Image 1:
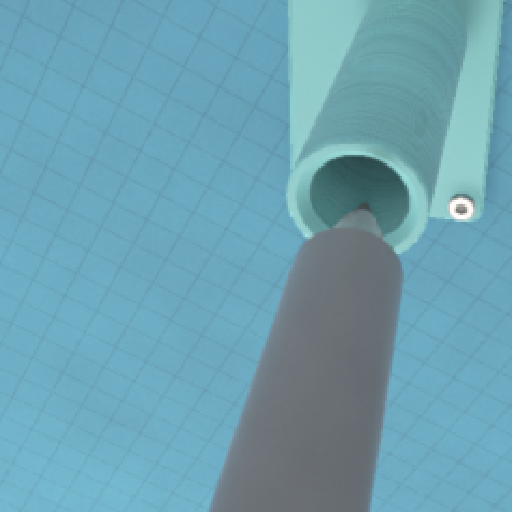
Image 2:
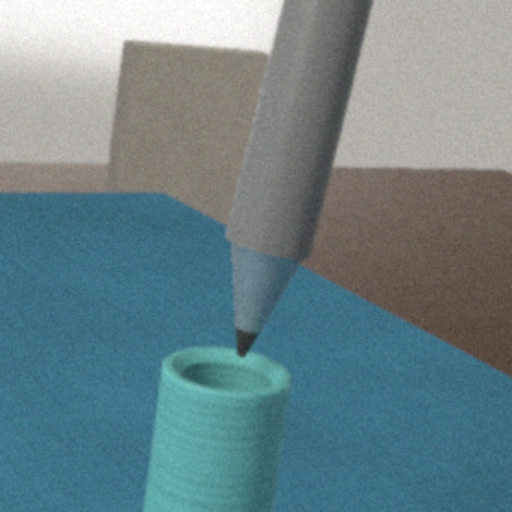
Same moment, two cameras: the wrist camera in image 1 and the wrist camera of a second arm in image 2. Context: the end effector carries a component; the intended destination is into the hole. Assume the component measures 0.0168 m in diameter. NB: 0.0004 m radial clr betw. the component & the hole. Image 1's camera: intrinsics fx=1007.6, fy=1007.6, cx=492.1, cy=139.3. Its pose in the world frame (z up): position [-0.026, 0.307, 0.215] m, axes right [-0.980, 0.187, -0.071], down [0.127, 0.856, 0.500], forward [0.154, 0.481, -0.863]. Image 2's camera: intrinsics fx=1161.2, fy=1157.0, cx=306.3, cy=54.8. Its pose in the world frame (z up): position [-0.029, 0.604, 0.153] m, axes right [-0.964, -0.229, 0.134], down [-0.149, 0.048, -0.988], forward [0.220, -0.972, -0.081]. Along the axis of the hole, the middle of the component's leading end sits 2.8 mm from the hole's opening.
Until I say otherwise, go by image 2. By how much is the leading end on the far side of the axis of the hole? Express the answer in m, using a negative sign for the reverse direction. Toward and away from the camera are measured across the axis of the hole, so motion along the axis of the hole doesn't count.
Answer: 0.0005
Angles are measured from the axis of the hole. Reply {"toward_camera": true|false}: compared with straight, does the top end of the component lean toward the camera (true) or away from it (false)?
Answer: {"toward_camera": false}
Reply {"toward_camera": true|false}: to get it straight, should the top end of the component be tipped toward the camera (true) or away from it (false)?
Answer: {"toward_camera": true}
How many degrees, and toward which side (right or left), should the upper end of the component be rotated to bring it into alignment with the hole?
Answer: 6° to the left
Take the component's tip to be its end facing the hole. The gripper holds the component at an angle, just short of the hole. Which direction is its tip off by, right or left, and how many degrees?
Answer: Left, 6 degrees
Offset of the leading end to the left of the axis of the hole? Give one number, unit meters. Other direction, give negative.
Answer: -0.0023
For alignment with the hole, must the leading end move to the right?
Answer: no
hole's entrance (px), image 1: (357, 204)
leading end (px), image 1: (364, 206)
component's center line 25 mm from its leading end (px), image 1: (345, 288)
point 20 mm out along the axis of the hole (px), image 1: (333, 276)
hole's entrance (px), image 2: (227, 369)
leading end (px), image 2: (241, 355)
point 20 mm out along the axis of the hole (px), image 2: (241, 267)
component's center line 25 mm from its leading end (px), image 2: (272, 229)
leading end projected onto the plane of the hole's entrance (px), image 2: (239, 369)
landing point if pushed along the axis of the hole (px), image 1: (367, 197)
